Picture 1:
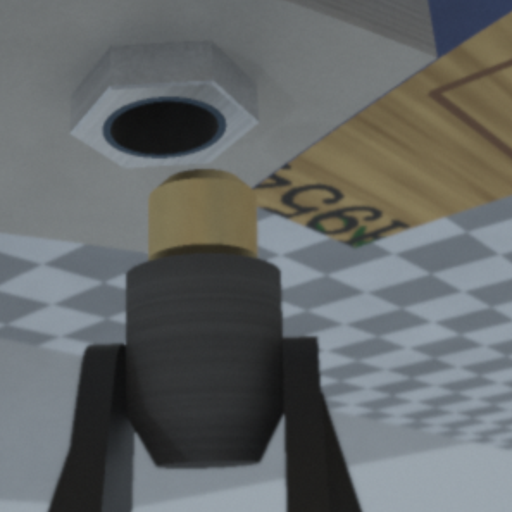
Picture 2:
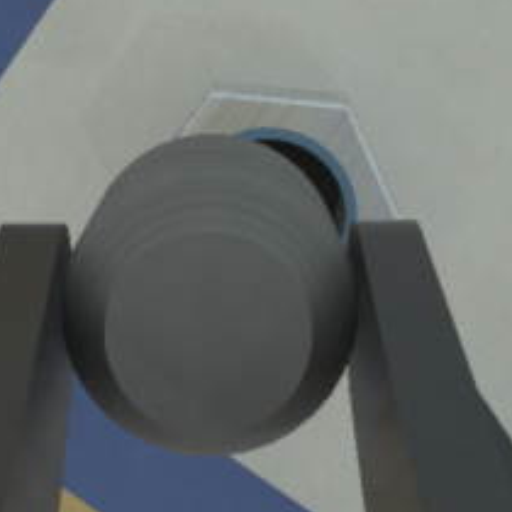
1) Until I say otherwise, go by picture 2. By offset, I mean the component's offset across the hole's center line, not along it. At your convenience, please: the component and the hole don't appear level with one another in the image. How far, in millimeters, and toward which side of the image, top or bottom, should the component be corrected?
Toward the bottom, 0.7 mm

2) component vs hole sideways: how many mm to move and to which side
5.2 mm, right

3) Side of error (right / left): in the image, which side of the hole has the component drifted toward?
Left

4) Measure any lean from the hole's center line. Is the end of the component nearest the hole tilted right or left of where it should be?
left

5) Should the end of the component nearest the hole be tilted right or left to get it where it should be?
right

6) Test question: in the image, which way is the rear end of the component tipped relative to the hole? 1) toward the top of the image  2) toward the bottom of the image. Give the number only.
1

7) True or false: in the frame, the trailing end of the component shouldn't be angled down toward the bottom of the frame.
False
